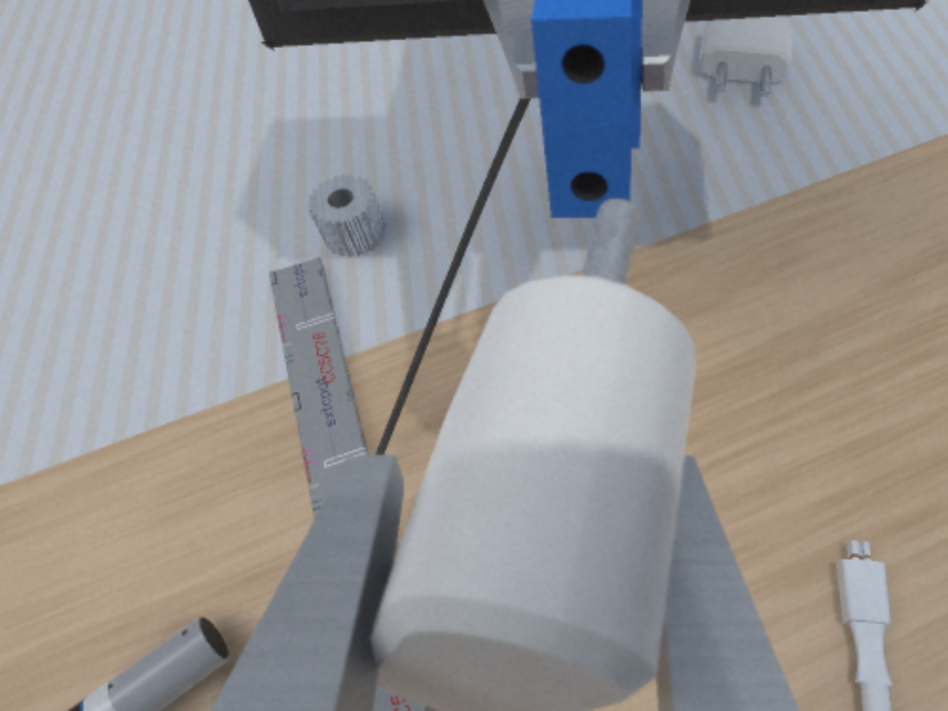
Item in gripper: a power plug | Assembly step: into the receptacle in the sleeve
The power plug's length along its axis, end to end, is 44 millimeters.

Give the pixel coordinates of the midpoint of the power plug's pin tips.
(589,264)
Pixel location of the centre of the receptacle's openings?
(586,130)
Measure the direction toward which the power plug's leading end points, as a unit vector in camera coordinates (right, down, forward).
[0.21, -0.77, 0.60]
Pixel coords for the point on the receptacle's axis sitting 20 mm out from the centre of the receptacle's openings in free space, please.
(578,232)
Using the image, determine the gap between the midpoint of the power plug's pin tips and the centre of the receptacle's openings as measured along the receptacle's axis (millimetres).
24
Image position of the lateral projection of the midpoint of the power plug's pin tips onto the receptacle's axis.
(576,254)
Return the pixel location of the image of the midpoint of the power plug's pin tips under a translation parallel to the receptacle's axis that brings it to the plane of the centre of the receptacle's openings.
(596,139)
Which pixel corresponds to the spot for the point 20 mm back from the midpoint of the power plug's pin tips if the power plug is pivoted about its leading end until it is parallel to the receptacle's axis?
(580,414)
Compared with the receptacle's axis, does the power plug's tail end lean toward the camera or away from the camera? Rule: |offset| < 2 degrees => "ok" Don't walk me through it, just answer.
Away
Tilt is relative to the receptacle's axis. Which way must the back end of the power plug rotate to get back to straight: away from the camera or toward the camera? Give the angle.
Toward the camera, 4°
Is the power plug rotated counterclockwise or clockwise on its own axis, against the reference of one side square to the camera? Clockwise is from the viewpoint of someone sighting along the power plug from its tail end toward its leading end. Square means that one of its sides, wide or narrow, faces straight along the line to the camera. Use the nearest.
Clockwise
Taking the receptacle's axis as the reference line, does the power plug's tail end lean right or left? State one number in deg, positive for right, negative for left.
-9
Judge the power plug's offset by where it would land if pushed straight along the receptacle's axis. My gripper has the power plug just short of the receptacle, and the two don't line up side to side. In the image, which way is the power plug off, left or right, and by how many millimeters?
Right, 1 mm
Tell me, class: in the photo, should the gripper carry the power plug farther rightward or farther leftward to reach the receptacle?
It should carry it farther leftward.
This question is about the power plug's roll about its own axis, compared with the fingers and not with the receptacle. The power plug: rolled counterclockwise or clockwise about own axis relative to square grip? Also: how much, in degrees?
19 degrees clockwise
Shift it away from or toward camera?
Toward
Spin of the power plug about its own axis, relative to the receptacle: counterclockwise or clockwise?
Clockwise
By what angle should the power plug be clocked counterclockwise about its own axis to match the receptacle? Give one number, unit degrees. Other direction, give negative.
23
